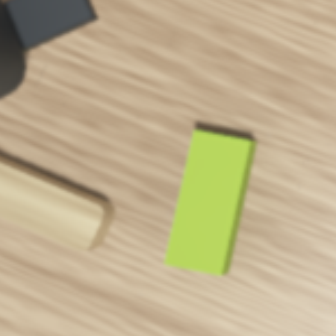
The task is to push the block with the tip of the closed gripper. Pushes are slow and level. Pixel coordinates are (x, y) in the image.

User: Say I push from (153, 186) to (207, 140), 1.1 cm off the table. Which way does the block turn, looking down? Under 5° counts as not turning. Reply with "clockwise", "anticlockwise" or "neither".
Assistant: clockwise
